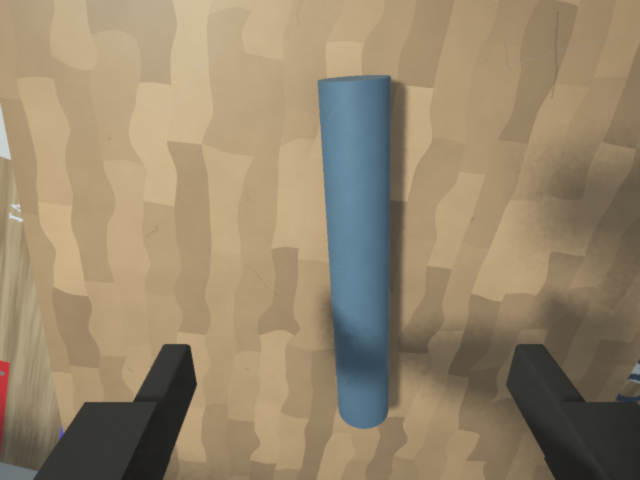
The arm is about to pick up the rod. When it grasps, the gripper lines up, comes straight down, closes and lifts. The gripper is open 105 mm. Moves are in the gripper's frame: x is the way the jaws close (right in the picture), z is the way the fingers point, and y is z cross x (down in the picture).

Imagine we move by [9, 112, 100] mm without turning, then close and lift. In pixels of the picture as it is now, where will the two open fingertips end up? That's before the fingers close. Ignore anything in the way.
[272, 388] and [428, 388]

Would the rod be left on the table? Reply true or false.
false

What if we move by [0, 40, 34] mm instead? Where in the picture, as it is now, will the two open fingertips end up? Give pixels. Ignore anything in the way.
[228, 379] and [460, 379]

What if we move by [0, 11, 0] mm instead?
[199, 387] and [502, 387]

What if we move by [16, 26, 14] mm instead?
[253, 389] and [520, 389]

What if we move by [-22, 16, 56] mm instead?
[186, 307] and [406, 307]
